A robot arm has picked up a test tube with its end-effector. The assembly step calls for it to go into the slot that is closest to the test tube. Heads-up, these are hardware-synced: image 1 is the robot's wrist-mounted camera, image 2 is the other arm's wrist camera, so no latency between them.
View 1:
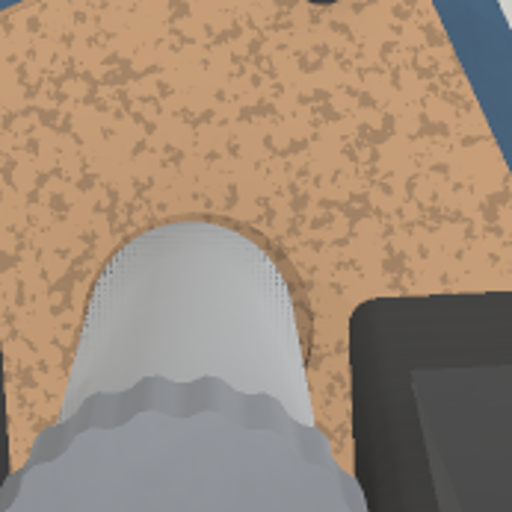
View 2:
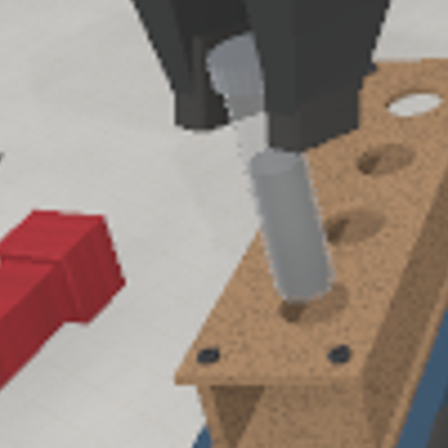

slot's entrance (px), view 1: (197, 328)
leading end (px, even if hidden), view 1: (191, 322)
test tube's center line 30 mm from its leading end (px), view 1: (186, 449)
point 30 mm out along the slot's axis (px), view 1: (193, 451)
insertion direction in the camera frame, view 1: [0.00, 0.06, 1.00]
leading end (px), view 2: (306, 285)
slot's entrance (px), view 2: (315, 302)
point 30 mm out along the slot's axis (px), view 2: (285, 181)
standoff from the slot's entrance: 6 mm
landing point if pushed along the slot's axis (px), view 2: (311, 307)
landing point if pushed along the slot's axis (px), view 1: (191, 304)
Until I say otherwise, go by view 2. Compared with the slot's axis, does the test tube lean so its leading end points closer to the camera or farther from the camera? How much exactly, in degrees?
0 deg
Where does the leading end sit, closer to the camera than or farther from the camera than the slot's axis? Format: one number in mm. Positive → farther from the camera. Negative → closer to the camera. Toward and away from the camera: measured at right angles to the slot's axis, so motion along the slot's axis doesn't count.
-1
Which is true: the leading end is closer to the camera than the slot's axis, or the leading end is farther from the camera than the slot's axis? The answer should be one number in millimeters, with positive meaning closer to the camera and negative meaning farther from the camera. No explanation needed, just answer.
1
